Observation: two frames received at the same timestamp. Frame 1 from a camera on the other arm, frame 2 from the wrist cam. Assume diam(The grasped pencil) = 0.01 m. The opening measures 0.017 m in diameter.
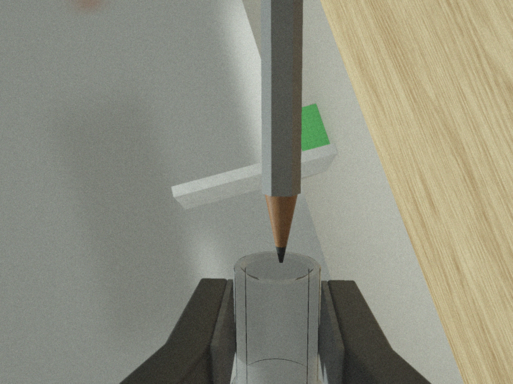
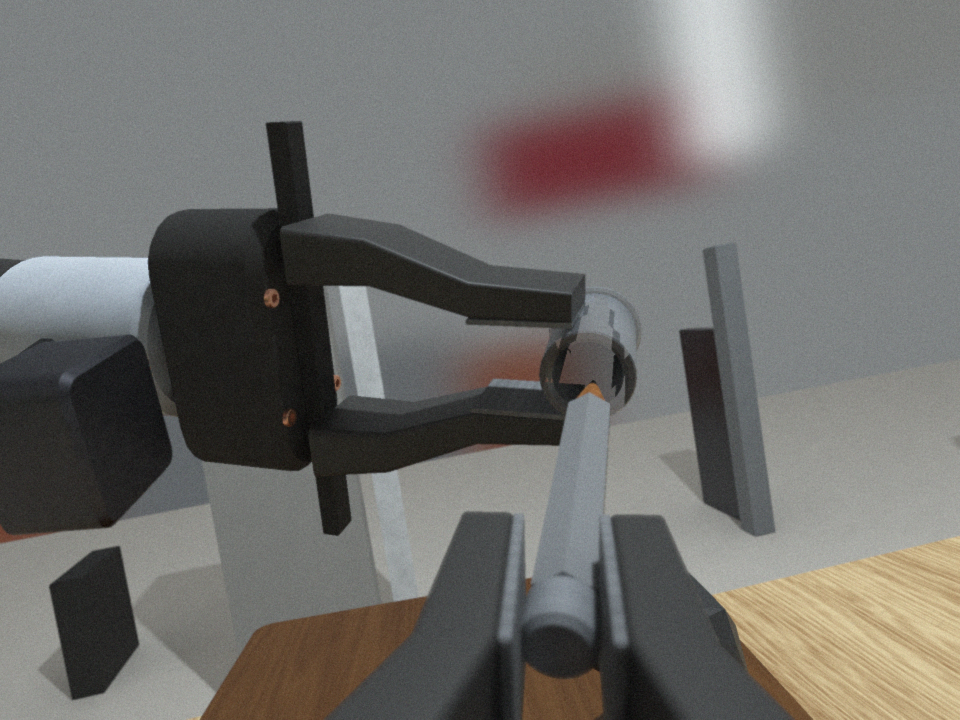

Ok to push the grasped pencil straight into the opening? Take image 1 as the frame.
Yes. It's lined up and straight, so slide it straight in.
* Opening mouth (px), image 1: (277, 264)
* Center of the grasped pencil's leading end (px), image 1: (281, 262)
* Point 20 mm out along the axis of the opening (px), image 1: (277, 189)
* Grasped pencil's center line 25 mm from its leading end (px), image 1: (281, 169)
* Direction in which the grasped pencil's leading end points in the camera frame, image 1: [0.01, 0.98, 0.17]
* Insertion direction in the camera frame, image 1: [0.01, 0.98, 0.18]
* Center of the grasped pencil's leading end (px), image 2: (593, 382)
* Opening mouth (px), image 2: (587, 377)
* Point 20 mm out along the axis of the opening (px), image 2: (581, 411)
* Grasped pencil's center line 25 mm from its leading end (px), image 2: (587, 426)
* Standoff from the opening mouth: 0 mm
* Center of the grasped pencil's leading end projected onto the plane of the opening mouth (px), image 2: (593, 381)
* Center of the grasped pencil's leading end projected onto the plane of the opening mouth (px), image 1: (281, 262)
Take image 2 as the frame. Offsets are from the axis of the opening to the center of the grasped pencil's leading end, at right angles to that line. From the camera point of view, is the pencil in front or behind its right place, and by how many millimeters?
Behind, 1 mm
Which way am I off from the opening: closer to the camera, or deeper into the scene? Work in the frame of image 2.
Deeper into the scene.
